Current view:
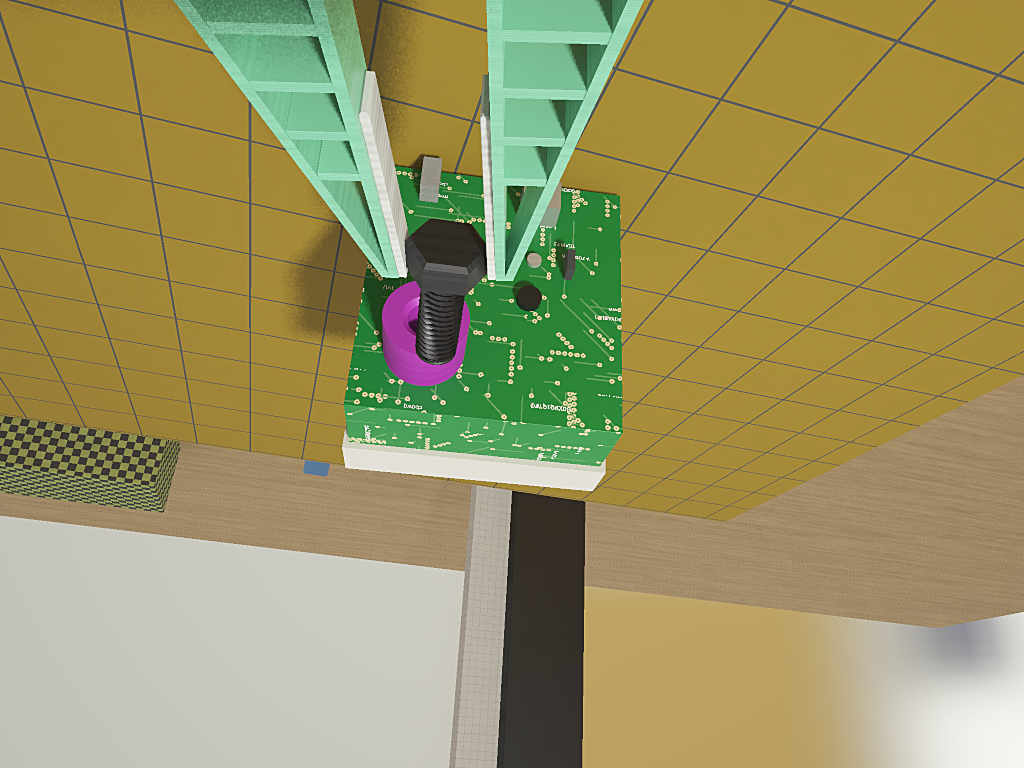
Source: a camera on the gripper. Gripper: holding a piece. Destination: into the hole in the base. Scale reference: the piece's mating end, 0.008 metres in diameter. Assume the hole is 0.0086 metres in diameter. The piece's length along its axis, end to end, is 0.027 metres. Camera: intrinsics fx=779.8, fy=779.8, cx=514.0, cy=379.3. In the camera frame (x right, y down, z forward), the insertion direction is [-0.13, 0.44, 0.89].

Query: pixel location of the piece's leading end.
(435, 350)

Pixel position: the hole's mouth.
(426, 316)

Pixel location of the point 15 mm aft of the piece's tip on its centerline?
(442, 293)

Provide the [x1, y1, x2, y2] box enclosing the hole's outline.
[407, 301, 444, 333]

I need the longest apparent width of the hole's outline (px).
37

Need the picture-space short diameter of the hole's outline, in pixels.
32

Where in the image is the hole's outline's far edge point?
(427, 301)

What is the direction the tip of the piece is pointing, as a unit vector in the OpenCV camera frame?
[-0.16, 0.63, 0.76]

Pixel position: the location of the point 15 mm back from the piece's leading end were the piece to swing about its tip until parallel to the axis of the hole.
(439, 309)

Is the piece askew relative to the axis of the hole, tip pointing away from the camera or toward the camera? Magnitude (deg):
13 degrees toward

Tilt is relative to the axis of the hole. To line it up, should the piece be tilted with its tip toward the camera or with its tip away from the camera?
Tilt it 13° with its tip away from the camera.

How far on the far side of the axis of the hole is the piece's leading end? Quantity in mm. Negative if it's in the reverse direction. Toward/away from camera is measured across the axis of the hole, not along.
-23

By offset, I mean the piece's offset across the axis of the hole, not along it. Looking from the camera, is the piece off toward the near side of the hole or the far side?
Near side

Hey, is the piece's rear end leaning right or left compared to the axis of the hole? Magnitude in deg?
1 degree right
